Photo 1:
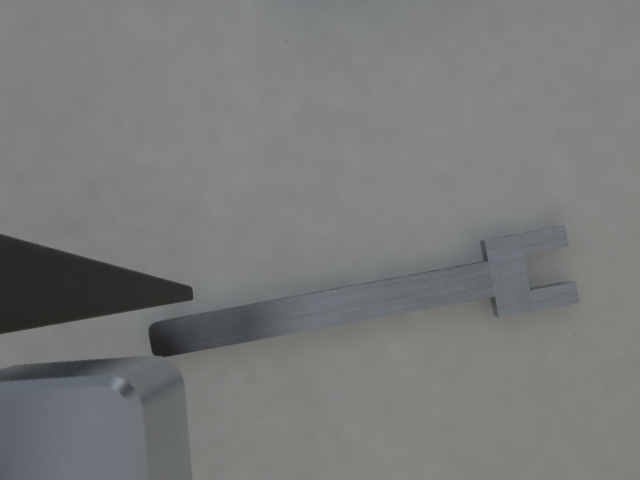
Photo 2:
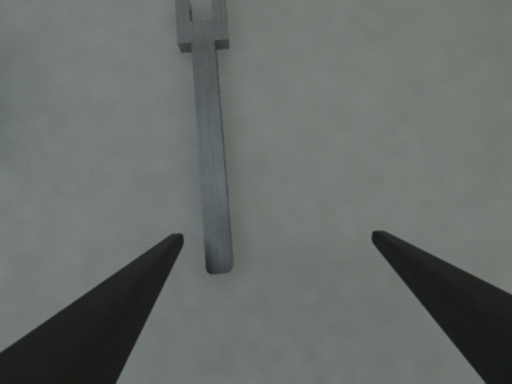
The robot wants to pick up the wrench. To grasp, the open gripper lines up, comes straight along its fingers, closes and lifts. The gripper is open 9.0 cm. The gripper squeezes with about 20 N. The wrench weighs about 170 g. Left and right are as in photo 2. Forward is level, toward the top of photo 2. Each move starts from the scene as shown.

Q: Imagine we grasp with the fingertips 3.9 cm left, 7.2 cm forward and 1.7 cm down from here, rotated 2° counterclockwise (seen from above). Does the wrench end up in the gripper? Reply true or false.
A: true

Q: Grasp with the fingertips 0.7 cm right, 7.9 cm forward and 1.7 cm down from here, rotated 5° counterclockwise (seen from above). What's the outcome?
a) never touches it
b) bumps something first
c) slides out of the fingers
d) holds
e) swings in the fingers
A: b

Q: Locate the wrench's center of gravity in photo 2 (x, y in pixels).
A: (209, 113)

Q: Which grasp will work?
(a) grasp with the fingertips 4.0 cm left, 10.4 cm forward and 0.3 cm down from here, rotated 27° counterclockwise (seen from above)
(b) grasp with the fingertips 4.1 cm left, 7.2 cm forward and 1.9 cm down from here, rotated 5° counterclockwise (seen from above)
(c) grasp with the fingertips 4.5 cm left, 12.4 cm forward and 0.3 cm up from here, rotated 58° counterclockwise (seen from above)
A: (b)

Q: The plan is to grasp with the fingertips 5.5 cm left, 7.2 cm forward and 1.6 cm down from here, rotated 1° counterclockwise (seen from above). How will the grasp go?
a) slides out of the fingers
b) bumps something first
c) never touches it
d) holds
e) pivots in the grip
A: d

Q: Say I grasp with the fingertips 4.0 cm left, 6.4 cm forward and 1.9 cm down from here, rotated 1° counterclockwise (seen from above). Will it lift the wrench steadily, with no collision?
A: Yes.

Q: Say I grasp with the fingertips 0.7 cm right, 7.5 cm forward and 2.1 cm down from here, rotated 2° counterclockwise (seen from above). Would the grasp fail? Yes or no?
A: Yes

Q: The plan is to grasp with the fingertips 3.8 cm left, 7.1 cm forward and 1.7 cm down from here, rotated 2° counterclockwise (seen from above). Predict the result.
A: It's held firmly, and lifts cleanly.
